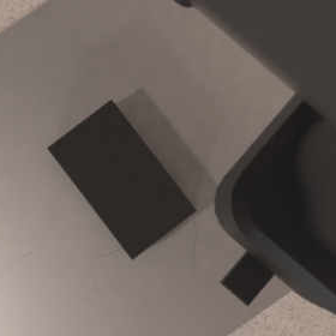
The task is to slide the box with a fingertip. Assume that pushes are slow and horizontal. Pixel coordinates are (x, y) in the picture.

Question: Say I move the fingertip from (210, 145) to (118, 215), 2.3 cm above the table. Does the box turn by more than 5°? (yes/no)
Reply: yes
